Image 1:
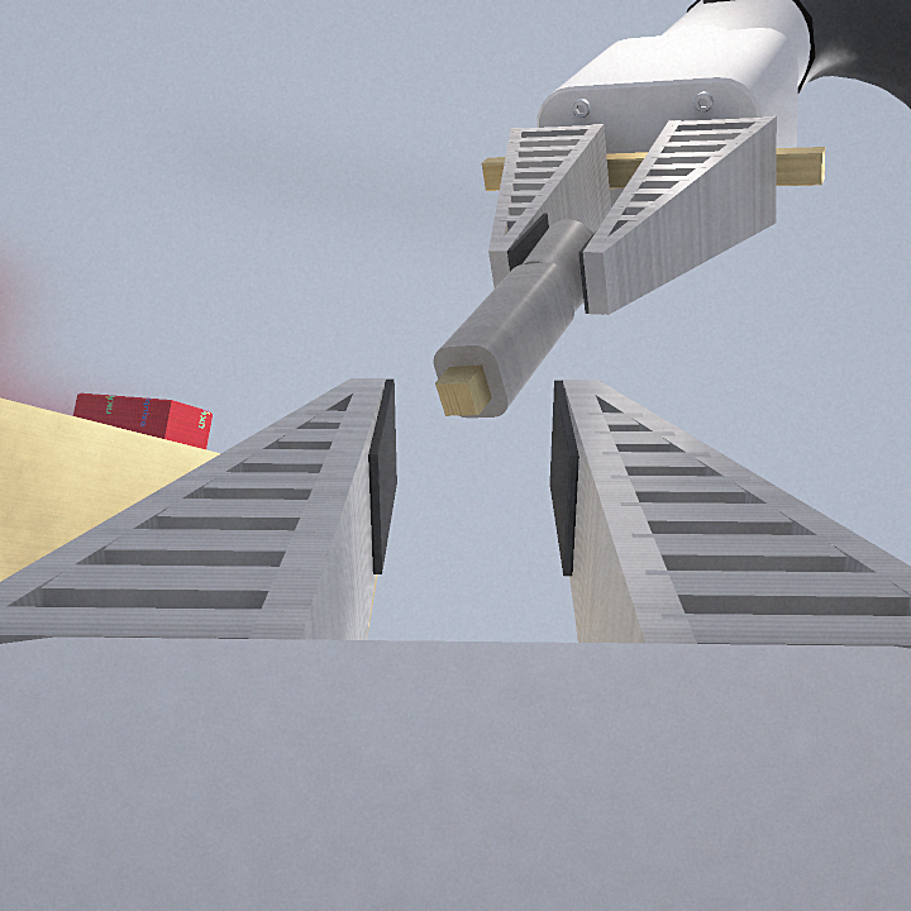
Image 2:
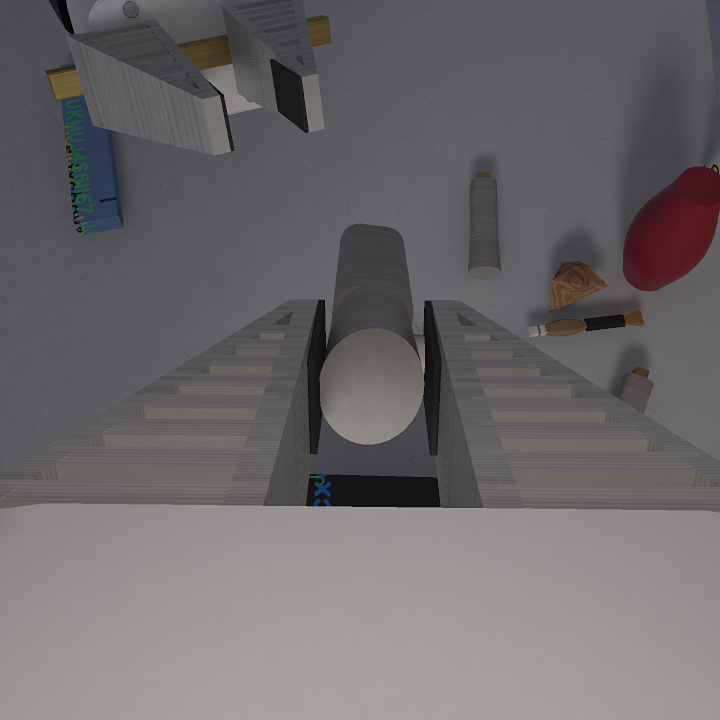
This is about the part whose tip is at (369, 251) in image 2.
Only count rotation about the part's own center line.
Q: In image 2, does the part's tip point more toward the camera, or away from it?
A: Away
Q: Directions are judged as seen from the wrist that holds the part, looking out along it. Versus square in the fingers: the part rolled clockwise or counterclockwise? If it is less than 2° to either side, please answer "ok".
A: Clockwise
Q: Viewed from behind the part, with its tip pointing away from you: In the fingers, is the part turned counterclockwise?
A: No
